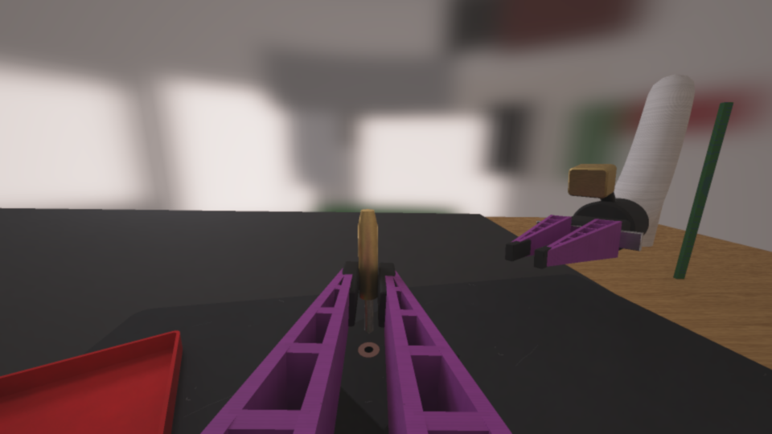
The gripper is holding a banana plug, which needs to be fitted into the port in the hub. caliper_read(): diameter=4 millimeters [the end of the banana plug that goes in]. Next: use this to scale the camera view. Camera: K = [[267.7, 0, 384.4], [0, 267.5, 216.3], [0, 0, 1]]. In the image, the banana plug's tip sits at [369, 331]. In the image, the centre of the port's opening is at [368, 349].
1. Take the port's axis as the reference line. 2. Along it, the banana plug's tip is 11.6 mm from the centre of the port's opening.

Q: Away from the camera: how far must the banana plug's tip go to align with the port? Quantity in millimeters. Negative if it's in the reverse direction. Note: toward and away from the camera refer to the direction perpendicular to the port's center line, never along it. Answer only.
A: +2.1

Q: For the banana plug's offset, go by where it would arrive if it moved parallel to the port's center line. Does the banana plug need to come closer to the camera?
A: No.

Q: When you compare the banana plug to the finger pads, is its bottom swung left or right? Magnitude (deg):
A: Right, 3°

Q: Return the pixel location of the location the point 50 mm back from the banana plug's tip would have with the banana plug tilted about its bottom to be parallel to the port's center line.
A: [369, 226]

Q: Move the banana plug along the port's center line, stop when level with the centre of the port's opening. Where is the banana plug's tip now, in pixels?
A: [369, 352]
